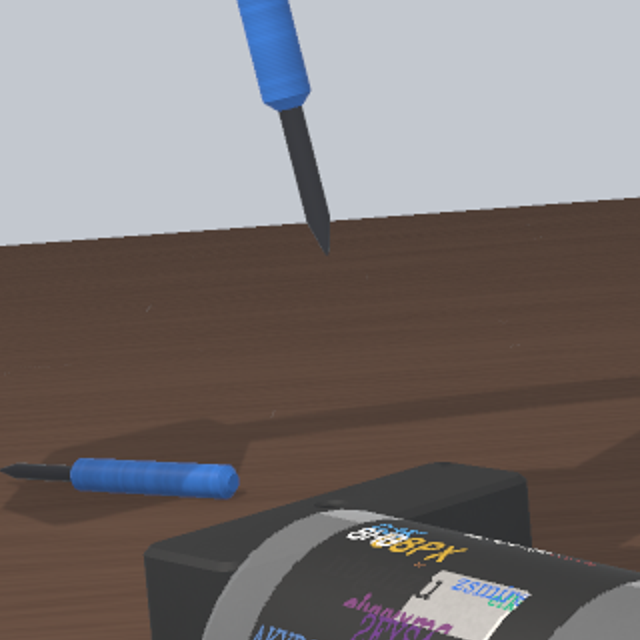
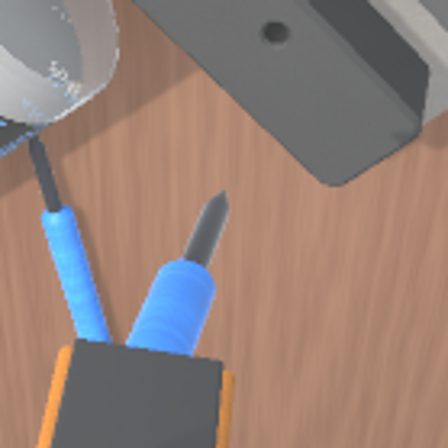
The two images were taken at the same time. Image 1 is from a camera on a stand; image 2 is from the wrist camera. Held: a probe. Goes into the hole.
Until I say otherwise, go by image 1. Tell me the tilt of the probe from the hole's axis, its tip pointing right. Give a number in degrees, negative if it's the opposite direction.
9
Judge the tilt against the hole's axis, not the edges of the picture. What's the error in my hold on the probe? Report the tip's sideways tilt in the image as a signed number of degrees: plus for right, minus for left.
9°
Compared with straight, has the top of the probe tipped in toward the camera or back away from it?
It has tipped 2 degrees back away from the camera.
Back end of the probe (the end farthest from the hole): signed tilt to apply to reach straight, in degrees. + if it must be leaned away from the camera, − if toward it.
-2°
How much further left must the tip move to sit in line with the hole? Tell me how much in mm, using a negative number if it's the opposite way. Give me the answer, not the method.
3
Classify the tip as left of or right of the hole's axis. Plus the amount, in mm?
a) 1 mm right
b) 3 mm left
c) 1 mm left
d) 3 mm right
d
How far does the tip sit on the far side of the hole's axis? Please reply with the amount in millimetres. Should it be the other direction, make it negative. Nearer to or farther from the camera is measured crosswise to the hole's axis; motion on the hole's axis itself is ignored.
-1
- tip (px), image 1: (327, 255)
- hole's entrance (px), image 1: (330, 504)
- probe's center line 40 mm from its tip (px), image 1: (269, 29)
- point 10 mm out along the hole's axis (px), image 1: (325, 447)
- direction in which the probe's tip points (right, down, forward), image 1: [0.24, 0.97, 0.07]
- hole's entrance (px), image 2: (275, 35)
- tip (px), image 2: (224, 191)
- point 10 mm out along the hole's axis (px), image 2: (266, 63)
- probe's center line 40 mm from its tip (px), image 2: (165, 335)
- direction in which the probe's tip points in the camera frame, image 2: [0.22, -0.53, 0.82]
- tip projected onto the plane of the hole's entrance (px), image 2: (272, 50)
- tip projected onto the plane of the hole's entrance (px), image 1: (349, 503)
